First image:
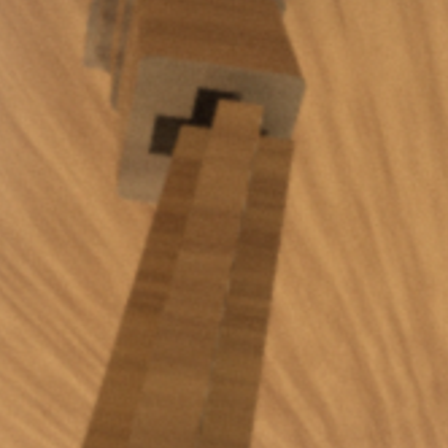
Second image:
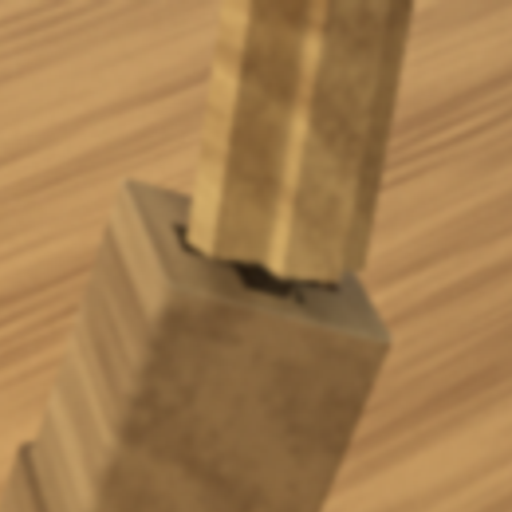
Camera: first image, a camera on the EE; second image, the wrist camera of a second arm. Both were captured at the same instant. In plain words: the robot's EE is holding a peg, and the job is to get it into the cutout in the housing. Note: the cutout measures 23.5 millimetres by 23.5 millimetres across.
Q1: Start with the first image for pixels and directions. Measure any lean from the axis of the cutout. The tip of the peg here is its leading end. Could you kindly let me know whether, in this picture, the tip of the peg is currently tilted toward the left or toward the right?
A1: The tip is tilted toward the right.
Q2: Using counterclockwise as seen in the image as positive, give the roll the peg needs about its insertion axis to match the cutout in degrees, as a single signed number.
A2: -7
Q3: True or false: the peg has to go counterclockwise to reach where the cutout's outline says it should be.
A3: False.
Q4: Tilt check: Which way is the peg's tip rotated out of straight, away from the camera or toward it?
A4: The tip is rotated 3° toward the camera.
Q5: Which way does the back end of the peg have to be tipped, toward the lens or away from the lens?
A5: Toward the lens
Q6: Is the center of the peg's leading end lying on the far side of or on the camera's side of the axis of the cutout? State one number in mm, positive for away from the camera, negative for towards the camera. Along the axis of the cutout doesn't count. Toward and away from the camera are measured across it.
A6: 2
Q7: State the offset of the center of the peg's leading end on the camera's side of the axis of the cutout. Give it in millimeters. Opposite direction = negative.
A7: -2
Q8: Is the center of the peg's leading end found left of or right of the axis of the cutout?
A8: Right
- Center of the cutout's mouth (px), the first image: (207, 141)
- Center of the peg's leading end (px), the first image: (236, 150)
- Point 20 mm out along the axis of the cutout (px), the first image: (215, 192)
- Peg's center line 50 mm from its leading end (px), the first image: (197, 321)
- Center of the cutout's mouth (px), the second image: (256, 258)
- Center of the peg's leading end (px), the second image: (276, 256)
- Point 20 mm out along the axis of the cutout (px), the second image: (307, 121)
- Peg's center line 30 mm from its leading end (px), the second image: (315, 24)
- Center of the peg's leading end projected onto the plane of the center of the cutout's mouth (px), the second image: (268, 276)
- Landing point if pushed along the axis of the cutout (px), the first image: (234, 143)
